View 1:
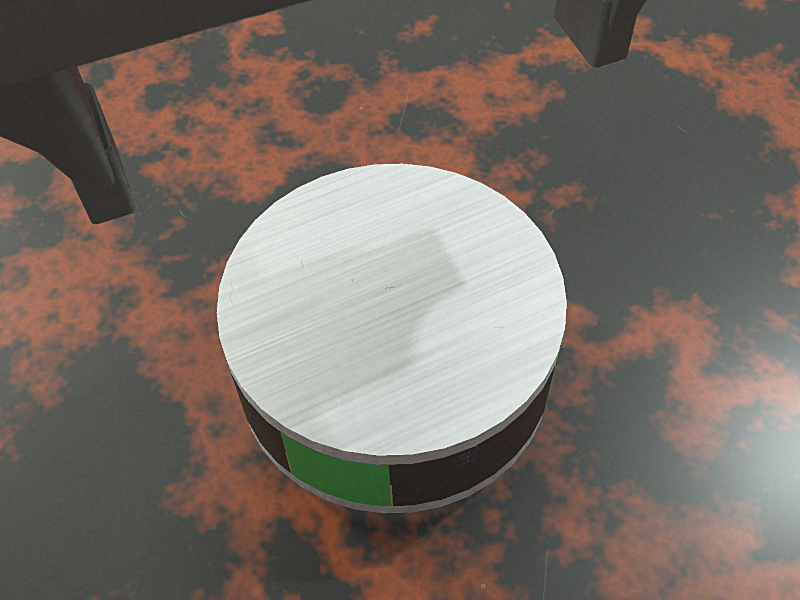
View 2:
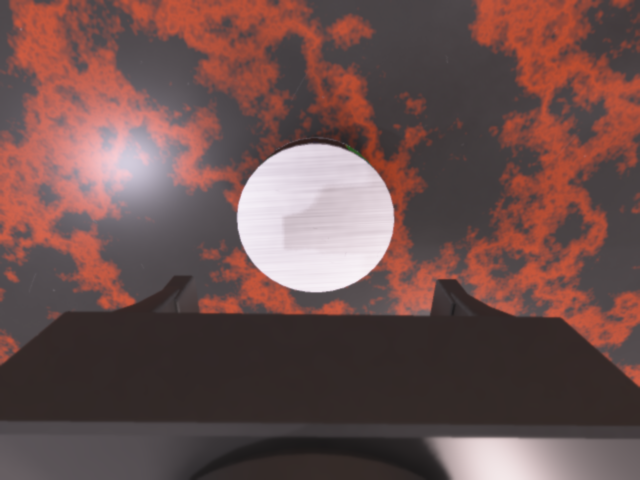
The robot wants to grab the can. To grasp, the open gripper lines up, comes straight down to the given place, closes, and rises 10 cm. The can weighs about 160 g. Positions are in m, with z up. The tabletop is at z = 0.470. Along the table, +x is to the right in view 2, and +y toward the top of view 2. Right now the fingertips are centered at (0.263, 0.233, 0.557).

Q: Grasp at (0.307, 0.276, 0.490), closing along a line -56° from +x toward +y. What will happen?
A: The fingers miss it, and close on air.
